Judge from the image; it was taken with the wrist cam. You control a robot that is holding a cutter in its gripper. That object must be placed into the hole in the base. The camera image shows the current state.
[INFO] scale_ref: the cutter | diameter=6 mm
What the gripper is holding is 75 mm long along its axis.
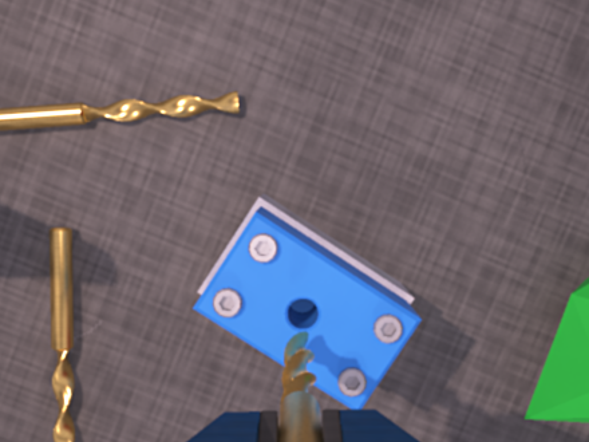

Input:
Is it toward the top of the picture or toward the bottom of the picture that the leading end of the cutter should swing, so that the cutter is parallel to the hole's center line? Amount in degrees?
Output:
0.0°

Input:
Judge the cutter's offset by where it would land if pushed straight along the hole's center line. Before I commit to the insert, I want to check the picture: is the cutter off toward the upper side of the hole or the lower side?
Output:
It's off toward the lower side in the picture.

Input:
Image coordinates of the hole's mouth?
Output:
(303, 314)

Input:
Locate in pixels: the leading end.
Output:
(298, 343)

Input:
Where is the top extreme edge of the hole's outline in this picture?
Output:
(302, 299)

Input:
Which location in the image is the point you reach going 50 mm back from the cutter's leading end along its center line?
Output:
(300, 430)

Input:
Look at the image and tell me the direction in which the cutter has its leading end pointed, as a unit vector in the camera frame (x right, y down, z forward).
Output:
[-0.02, -0.10, 0.99]

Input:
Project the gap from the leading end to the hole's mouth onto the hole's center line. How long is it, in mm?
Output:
Unclear when looking along the axis: about 0 to 12 mm. A look from the side would settle it.

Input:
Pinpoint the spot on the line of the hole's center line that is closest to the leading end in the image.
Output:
(303, 320)

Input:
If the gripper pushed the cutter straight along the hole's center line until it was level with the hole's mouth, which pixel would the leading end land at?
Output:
(298, 336)

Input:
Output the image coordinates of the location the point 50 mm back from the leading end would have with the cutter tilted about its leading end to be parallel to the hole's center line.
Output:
(300, 430)
